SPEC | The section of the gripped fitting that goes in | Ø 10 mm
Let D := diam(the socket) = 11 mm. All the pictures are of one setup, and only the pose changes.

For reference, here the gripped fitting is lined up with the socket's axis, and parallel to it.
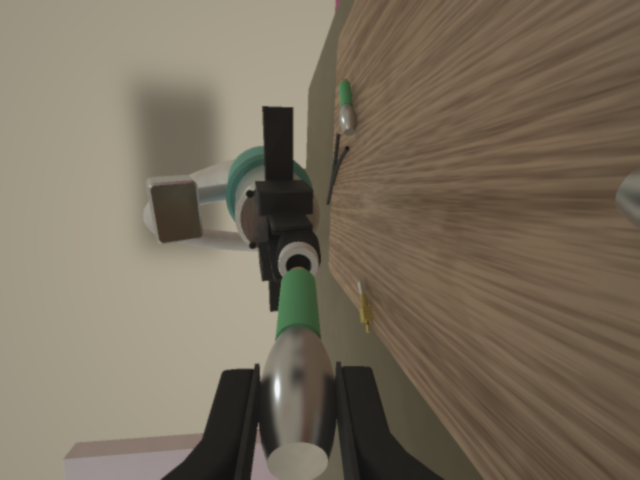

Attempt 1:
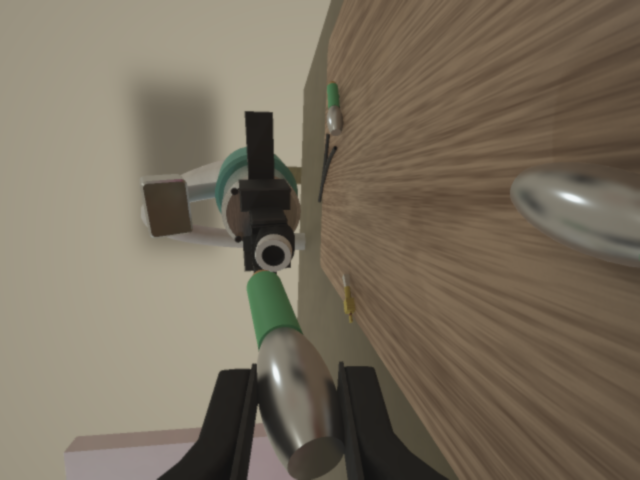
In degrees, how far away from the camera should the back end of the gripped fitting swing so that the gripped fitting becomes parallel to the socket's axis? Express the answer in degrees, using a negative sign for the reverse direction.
+4
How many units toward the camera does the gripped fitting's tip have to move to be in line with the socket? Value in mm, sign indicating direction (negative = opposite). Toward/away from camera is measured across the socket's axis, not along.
-2
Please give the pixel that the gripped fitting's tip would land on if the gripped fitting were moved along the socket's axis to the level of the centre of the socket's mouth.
(268, 250)
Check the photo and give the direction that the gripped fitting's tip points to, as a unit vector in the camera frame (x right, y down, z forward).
[-0.31, -0.36, 0.88]

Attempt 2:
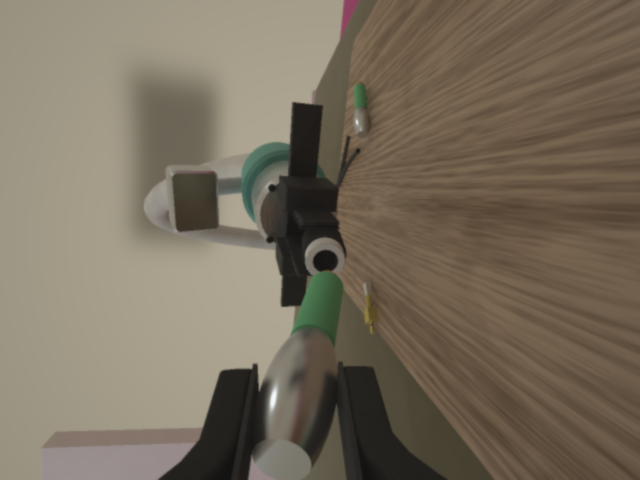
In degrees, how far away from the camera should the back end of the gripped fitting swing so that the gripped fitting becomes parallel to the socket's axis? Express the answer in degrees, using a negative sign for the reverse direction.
+3
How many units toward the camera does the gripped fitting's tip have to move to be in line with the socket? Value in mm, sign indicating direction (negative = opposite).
+2
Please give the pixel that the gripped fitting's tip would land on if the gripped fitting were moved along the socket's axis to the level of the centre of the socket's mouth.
(325, 266)
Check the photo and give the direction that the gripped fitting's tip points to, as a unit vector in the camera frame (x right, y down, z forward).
[0.15, -0.35, 0.93]

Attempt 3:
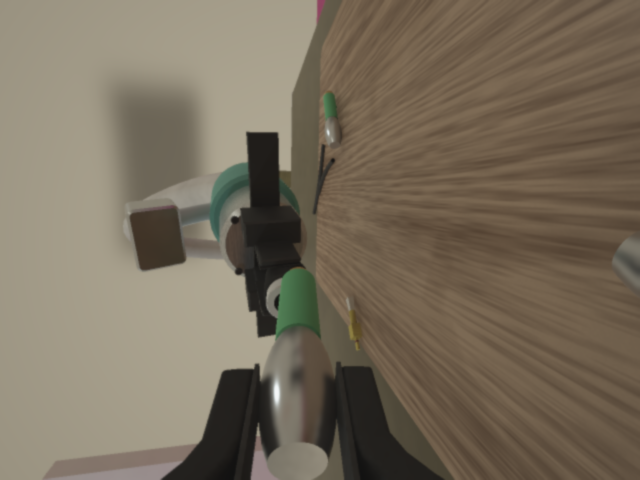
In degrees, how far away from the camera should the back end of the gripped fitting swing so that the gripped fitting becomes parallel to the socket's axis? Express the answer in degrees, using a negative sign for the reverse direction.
0
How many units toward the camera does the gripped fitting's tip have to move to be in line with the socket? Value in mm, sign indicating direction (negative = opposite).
-13
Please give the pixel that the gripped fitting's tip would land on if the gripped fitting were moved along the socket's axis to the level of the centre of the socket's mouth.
(298, 276)
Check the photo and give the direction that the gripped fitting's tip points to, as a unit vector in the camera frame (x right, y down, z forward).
[-0.06, -0.37, 0.93]
